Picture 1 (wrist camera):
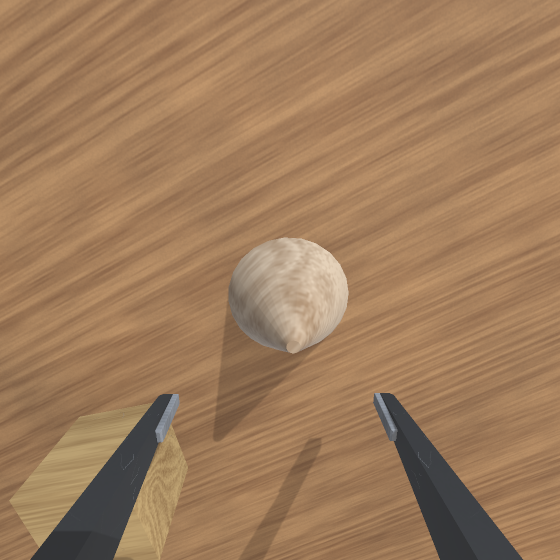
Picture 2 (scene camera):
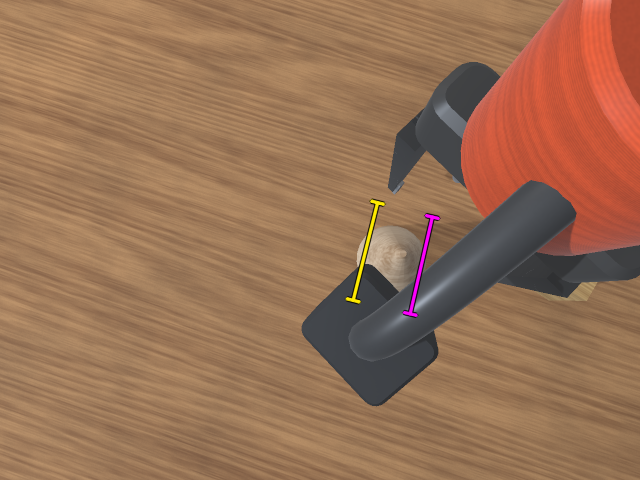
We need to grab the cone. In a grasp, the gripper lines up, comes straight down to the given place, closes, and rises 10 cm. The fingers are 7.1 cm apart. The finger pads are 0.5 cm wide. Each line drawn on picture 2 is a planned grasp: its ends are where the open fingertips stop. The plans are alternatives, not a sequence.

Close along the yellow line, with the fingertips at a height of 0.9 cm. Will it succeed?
No

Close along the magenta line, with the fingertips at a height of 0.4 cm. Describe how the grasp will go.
A finger catches its edge, and pushes it aside.
